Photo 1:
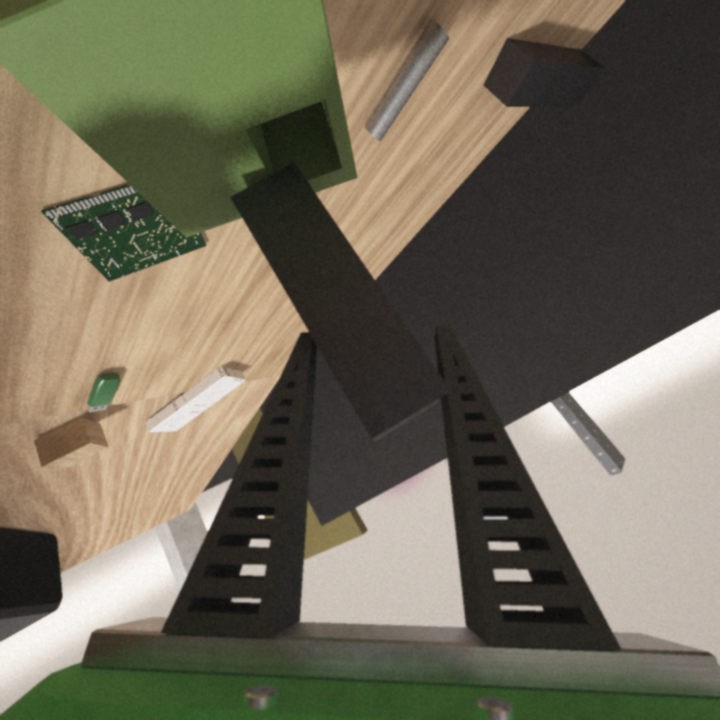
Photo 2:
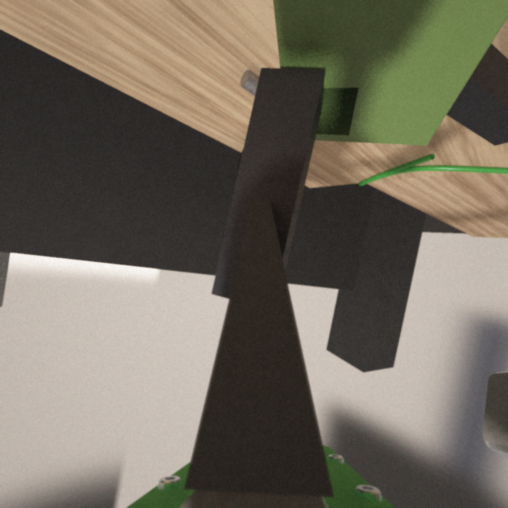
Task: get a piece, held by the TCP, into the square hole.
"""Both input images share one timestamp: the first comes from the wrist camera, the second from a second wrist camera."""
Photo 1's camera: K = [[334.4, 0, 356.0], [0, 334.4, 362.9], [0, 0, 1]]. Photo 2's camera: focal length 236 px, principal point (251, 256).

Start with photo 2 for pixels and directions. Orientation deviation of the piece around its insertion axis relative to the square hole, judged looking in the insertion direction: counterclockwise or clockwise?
clockwise

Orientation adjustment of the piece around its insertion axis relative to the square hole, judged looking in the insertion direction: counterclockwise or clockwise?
counterclockwise

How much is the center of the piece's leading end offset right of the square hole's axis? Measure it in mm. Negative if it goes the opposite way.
-16.5

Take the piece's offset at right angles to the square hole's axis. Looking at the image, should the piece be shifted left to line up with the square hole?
No

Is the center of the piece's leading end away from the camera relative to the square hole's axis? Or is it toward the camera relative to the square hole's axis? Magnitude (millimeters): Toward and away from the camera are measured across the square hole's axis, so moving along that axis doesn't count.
Toward, 12.1 mm

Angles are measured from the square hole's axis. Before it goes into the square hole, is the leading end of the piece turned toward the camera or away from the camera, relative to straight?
toward

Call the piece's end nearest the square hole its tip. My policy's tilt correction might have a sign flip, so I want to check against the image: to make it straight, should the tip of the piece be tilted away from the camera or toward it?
The tip should be tilted away from the camera.
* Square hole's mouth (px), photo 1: (298, 150)
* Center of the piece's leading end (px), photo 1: (274, 204)
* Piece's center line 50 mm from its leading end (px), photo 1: (339, 308)
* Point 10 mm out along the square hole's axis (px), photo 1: (304, 173)
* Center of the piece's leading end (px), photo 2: (293, 91)
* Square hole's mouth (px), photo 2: (325, 113)
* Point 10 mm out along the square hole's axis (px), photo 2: (321, 130)
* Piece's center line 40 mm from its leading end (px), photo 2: (274, 181)
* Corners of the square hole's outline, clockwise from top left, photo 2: (297, 88), (358, 87), (348, 135), (299, 133)
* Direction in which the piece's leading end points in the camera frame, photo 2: [0.22, -0.98, -0.02]
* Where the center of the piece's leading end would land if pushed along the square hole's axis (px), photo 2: (296, 83)
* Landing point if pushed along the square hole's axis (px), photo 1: (271, 194)

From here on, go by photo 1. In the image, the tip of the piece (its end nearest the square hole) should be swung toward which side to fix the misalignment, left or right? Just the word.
right

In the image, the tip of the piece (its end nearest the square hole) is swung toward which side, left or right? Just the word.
left
